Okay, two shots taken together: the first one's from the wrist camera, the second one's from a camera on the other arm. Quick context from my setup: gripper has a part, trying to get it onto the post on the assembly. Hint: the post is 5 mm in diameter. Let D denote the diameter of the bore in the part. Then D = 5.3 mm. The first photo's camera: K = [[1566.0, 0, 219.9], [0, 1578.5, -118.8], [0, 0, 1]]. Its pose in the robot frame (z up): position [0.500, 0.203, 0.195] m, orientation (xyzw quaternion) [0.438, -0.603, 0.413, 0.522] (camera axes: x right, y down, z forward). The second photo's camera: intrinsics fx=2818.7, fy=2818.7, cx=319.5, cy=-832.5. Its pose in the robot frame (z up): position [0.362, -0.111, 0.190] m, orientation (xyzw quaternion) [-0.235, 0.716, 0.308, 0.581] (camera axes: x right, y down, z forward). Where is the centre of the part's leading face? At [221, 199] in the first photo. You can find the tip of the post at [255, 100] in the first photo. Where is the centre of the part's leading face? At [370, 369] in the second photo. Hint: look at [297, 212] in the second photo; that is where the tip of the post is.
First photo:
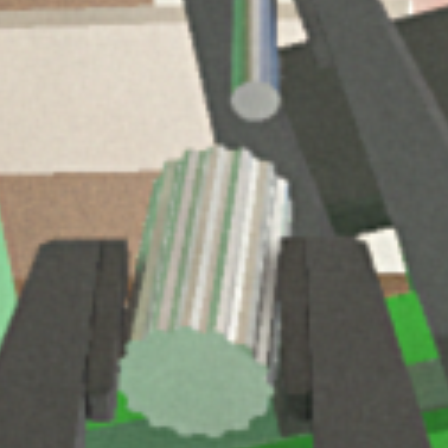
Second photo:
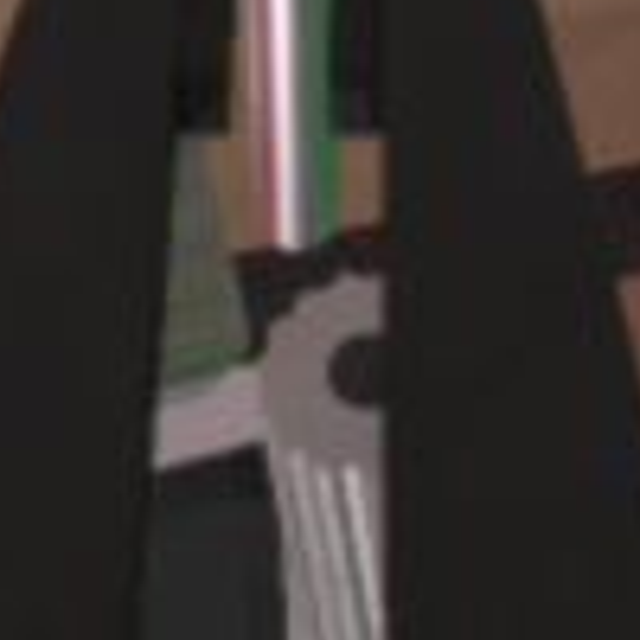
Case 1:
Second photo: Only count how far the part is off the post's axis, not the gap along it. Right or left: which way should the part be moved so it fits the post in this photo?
left

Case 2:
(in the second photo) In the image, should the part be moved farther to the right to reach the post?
No

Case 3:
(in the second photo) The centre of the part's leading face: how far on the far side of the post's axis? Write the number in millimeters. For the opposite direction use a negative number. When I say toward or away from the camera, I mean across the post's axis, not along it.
-2.4
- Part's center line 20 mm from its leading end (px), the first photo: [197, 355]
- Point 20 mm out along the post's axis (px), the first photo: [255, 229]
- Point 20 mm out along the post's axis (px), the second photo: [302, 419]
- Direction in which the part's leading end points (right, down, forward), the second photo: [-0.11, -0.85, -0.51]
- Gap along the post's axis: 11.6 mm
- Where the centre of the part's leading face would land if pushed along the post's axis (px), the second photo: [369, 246]
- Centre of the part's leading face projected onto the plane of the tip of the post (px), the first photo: [223, 127]

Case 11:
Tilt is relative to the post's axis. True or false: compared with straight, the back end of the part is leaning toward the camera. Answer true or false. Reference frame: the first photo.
false
